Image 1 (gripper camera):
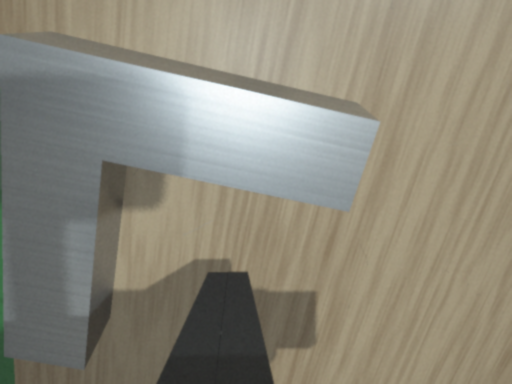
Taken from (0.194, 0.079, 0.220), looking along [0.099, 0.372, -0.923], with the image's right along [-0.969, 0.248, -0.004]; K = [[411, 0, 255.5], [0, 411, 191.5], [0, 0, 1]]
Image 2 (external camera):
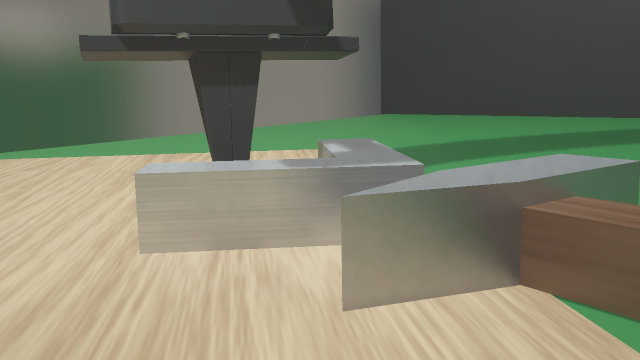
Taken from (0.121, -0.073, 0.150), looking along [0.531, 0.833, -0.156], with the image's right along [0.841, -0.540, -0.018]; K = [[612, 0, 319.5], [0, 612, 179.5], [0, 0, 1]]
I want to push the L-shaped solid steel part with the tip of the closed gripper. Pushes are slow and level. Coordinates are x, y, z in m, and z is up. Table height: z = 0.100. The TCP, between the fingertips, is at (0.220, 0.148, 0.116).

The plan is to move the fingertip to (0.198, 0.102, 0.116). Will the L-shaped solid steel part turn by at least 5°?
Yes
